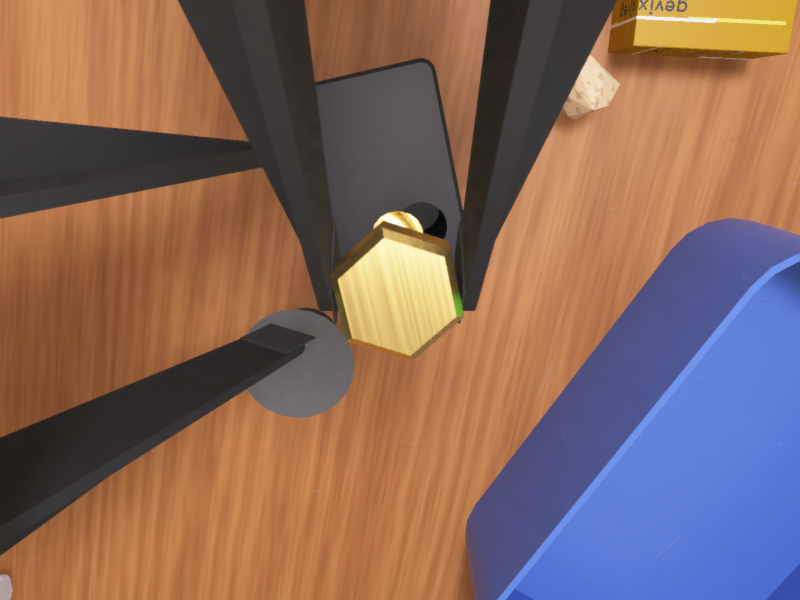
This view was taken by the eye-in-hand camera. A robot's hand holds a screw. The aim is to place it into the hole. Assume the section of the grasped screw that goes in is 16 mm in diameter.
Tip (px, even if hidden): [397, 236]
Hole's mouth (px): [421, 227]
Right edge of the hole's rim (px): [446, 227]
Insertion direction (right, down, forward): [0.00, -0.25, 0.97]
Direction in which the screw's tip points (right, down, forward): [0.00, -0.25, 0.97]
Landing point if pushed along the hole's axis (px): [397, 227]
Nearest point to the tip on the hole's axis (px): [423, 235]
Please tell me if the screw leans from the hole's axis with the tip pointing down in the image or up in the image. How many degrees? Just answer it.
0°
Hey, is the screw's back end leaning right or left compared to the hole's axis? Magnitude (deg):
0°
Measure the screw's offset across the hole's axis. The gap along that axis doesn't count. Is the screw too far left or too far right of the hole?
left
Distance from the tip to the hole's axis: 8 mm
